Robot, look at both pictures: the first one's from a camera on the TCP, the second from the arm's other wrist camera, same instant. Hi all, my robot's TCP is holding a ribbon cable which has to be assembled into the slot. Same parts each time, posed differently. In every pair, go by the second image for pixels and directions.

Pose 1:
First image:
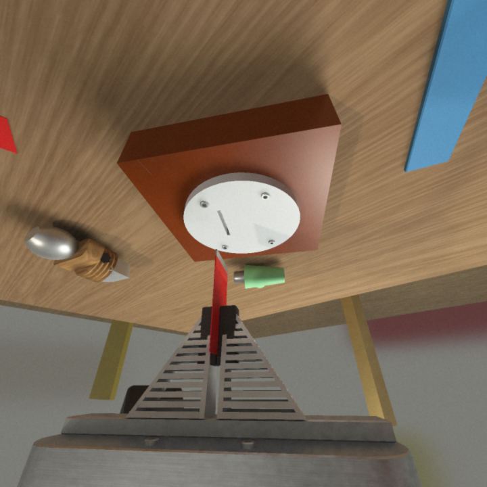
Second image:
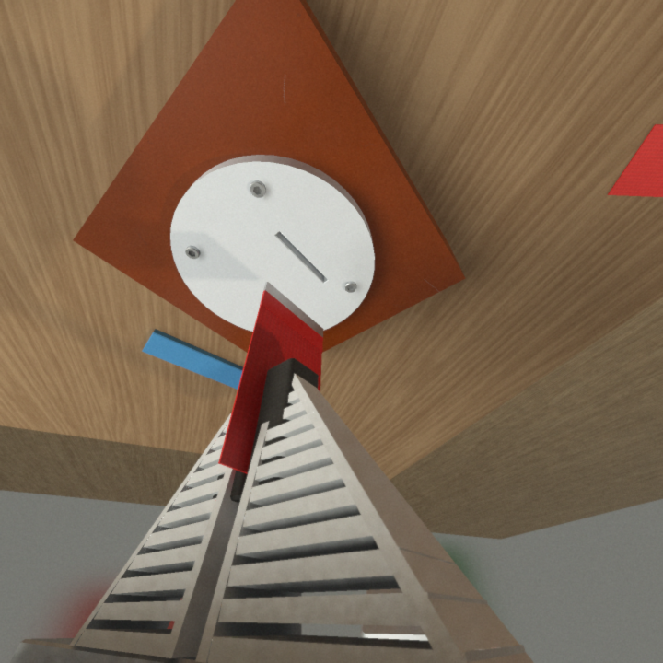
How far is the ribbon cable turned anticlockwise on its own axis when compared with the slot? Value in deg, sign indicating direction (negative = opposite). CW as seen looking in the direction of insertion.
0
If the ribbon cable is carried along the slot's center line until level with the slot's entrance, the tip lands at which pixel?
(303, 259)

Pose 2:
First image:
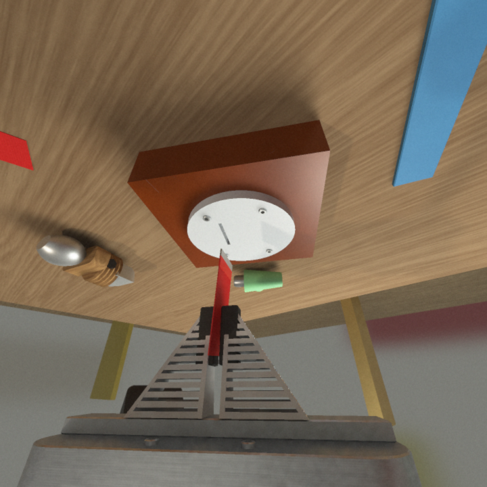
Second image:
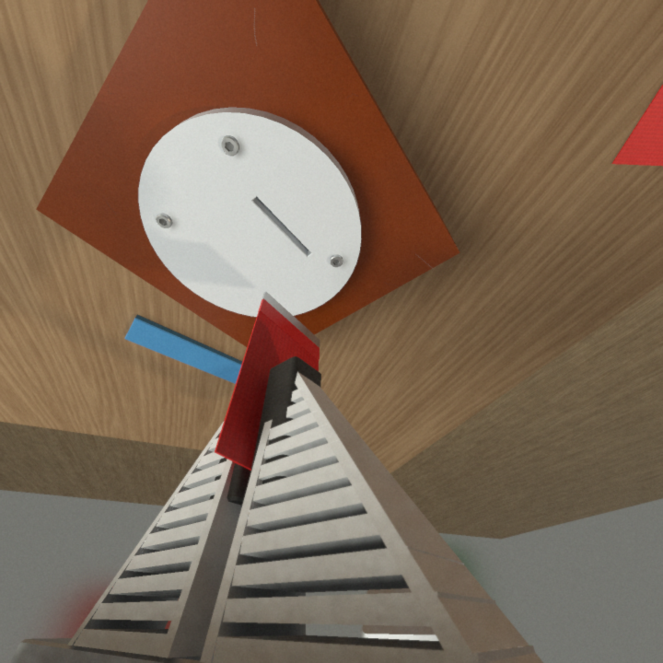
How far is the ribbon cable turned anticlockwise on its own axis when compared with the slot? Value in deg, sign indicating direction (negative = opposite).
0
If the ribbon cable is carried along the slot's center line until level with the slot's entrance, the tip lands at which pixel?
(300, 268)

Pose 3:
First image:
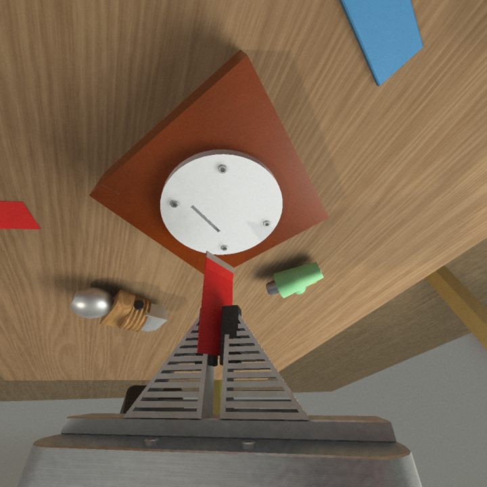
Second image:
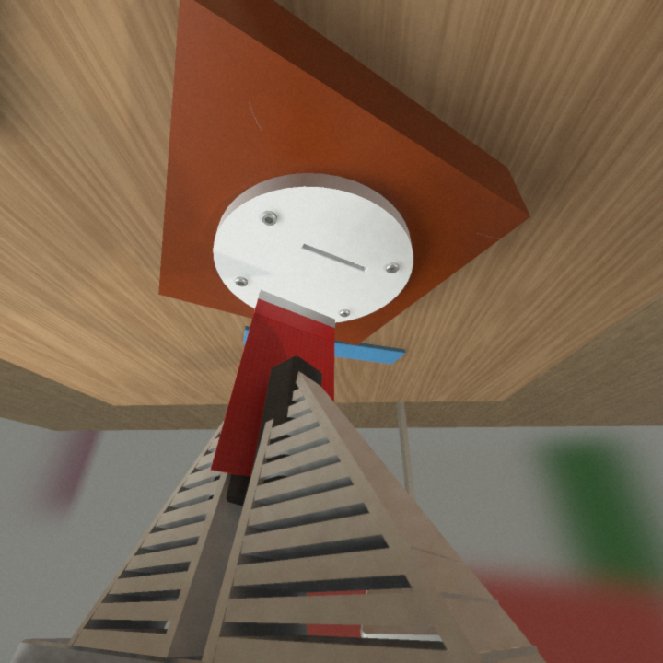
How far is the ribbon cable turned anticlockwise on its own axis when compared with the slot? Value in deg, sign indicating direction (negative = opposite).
0
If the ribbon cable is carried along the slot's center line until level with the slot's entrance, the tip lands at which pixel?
(302, 246)

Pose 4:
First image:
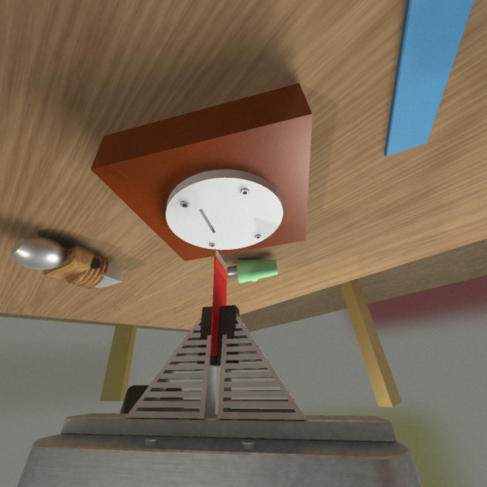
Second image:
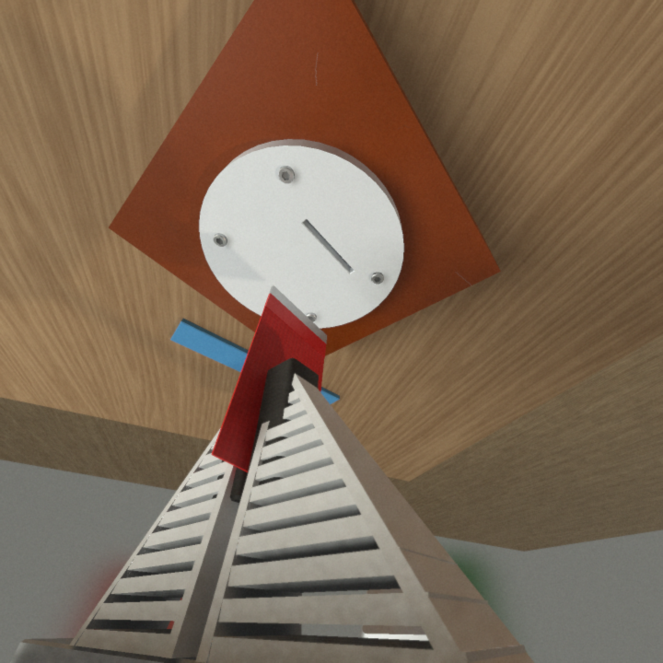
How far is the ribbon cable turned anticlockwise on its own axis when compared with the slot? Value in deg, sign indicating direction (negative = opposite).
-2
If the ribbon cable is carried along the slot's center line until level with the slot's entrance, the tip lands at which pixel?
(312, 261)

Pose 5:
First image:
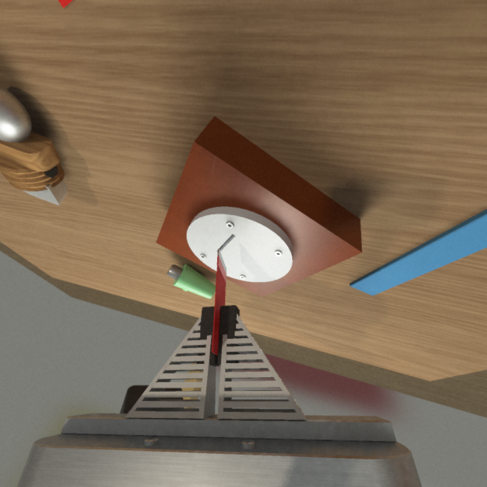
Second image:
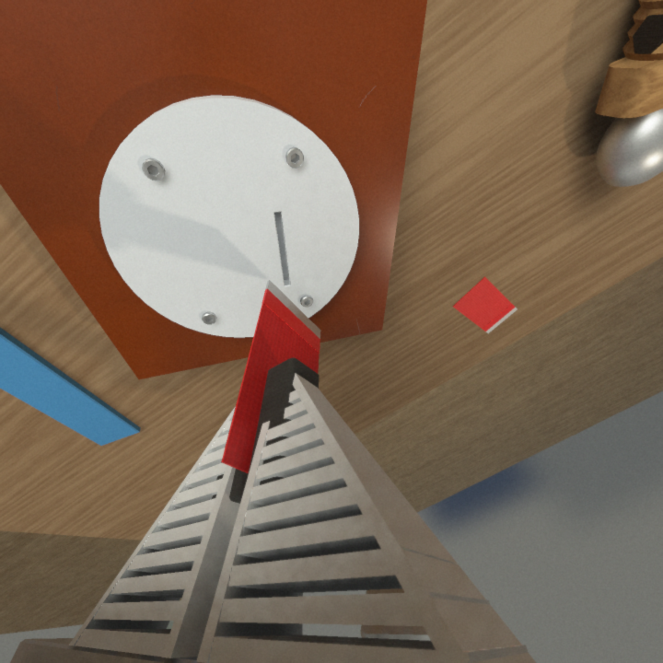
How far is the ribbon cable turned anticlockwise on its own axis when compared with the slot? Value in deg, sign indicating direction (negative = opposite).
34
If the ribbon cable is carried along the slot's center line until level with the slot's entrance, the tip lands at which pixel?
(286, 277)

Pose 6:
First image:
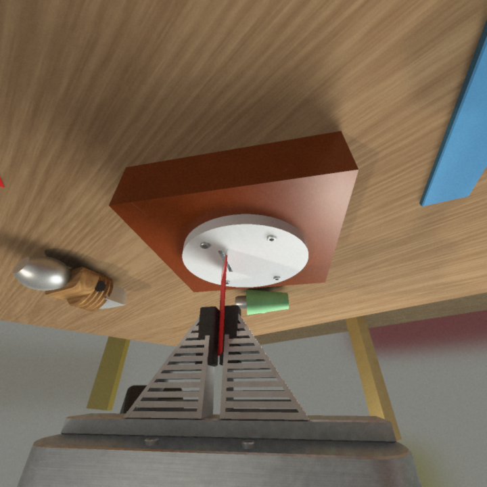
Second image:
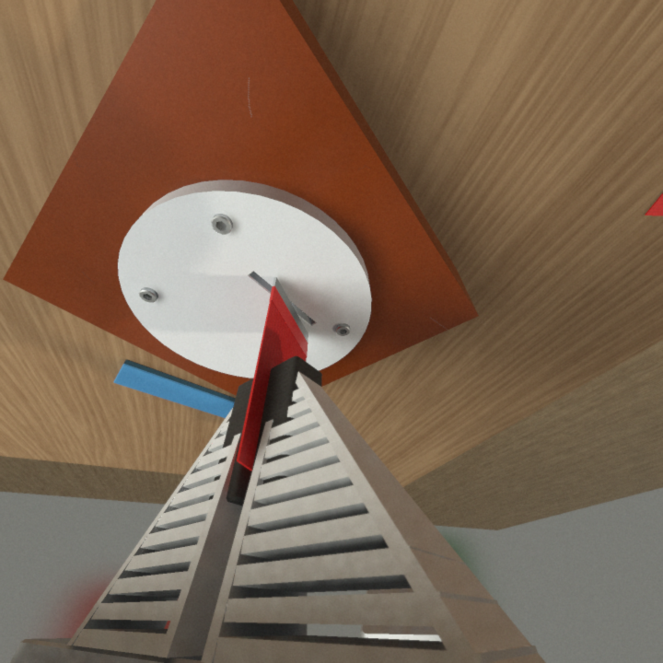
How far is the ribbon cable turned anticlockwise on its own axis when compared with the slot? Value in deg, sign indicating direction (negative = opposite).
-21
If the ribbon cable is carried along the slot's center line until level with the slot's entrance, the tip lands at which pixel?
(292, 307)
